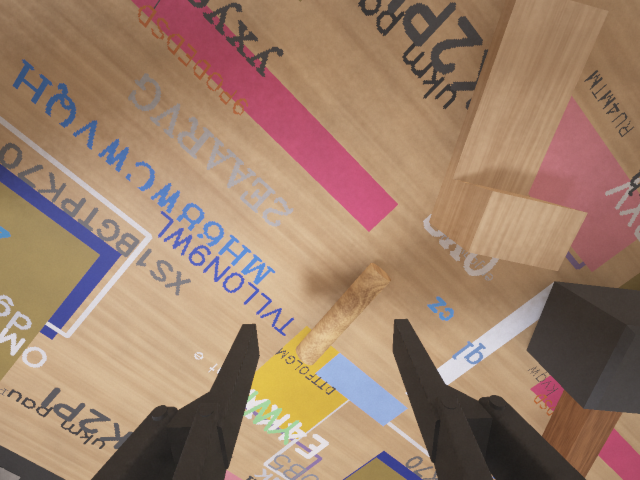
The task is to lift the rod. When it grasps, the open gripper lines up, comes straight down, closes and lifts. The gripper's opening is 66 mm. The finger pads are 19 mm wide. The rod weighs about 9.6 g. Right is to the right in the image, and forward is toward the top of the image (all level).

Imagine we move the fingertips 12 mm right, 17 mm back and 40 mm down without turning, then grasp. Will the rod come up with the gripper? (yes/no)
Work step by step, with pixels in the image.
Open fingertips: (290, 322) and (395, 318)
Their height above the table: 14 mm
Way in: clear.
The fingers overlap it by 3 mm from their tips.
They meet a corner or a slope.
That's too steep for friction to hold.
Answer: no

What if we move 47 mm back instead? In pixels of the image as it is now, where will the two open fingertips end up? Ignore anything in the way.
(263, 413) and (386, 410)

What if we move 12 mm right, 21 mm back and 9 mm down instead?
(286, 361) and (409, 358)

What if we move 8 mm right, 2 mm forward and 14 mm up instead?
(270, 356) and (420, 351)

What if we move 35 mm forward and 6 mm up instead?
(250, 281) and (402, 276)

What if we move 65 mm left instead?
(125, 340) and (260, 336)

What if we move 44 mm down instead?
(271, 296) and (376, 292)

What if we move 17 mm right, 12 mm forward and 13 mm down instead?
(295, 304) and (422, 300)
